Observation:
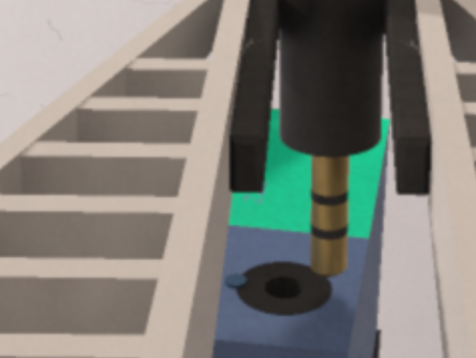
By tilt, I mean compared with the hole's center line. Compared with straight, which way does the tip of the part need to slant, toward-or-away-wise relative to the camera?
Away from the camera

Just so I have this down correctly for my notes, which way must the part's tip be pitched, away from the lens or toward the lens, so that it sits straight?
Away

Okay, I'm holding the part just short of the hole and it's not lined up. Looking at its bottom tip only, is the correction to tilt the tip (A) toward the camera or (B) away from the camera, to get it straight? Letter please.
B

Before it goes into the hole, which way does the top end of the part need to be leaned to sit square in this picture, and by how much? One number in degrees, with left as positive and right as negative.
-2°

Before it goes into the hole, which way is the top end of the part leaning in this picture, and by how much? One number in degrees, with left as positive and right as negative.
2°

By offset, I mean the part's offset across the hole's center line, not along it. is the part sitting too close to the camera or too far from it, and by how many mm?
too close to the camera, 1 mm

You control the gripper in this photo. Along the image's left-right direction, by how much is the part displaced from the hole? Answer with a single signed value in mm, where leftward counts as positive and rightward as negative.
-4 mm

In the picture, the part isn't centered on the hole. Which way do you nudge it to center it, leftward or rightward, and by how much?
Leftward, 4 mm
